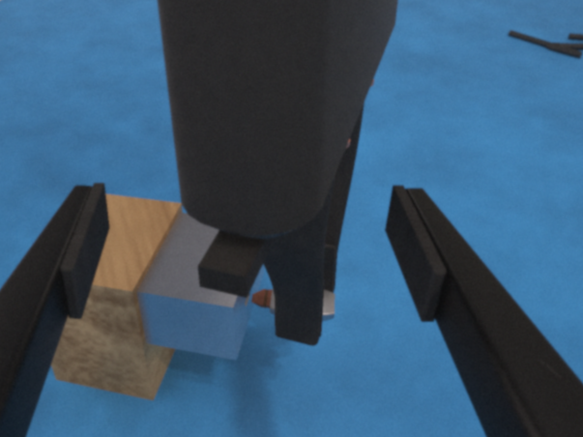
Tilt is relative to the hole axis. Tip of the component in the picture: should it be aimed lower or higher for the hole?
higher
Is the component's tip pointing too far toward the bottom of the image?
Yes
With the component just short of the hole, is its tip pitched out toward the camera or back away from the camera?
Out toward the camera
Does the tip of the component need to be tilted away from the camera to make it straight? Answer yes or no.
yes
